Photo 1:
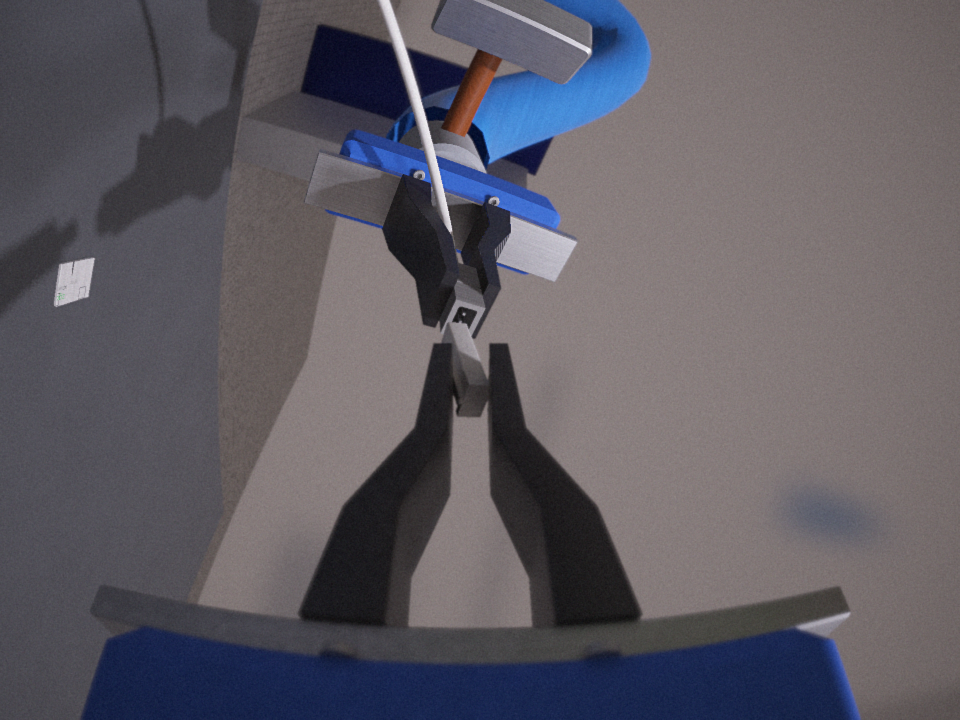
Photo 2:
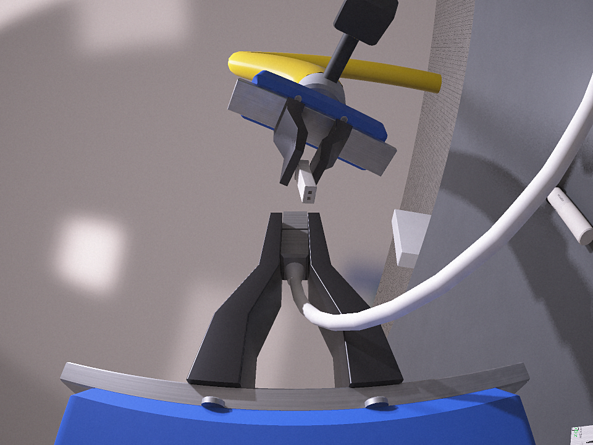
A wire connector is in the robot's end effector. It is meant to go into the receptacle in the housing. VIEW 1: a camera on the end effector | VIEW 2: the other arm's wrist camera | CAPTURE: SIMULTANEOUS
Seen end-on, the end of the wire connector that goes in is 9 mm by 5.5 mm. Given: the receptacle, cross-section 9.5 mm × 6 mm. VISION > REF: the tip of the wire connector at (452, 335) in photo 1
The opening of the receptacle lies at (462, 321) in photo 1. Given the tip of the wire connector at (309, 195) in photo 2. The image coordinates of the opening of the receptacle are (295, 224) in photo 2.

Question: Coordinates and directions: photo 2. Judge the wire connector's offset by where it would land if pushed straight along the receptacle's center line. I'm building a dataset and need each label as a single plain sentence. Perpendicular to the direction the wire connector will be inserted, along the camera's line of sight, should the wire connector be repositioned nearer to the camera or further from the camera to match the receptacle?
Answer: It should be repositioned further from the camera.
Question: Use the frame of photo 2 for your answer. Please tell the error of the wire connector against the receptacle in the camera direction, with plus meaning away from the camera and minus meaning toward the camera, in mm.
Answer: -4 mm
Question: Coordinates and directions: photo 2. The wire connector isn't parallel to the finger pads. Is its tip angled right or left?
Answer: right
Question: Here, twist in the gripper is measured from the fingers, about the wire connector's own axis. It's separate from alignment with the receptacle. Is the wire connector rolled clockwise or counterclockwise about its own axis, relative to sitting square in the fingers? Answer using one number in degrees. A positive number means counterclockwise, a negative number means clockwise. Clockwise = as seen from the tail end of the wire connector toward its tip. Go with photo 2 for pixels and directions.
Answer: -16.2
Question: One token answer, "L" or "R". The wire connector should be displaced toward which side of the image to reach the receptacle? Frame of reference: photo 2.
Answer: L
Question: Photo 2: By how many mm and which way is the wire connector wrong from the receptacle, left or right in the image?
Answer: 6 mm right
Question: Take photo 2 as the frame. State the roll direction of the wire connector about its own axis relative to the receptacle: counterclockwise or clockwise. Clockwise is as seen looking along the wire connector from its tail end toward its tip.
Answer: counterclockwise
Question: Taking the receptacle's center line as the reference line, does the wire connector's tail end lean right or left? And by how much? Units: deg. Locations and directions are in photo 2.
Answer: left, 7.9°
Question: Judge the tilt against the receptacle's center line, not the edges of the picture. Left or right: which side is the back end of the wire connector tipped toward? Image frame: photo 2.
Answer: Left
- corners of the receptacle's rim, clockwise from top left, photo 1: (459, 305), (478, 311), (465, 335), (447, 330)
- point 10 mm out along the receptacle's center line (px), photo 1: (465, 340)
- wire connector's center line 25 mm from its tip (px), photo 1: (474, 401)
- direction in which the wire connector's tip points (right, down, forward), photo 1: [-0.24, -0.65, 0.72]
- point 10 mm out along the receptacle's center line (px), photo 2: (295, 210)
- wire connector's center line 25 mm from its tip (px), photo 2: (301, 169)
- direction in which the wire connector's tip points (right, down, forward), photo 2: [0.13, 0.61, -0.78]
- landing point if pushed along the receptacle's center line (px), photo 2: (310, 216)
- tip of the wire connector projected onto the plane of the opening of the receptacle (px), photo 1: (448, 304)
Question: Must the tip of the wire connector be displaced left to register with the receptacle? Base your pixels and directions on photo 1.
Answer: no
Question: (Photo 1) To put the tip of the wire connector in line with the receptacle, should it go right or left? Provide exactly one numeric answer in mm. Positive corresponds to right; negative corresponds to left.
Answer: 3
